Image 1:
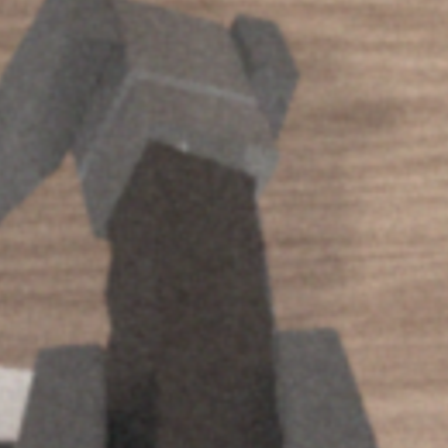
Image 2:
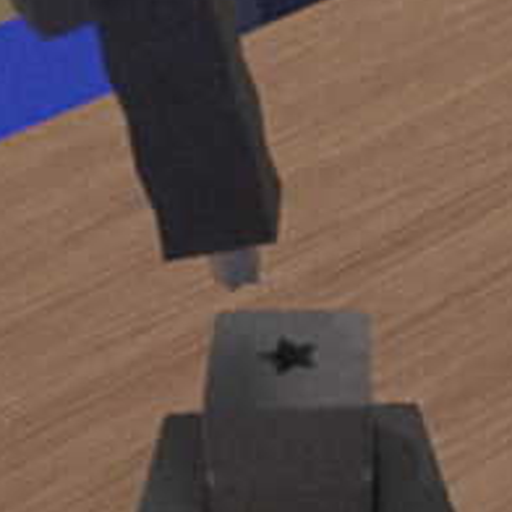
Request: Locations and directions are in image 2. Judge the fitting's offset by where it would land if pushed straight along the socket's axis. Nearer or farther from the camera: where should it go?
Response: nearer

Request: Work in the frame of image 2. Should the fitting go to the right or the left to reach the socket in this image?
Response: The right

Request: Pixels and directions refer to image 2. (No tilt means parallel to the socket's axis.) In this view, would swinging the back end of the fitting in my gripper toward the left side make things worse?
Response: Yes
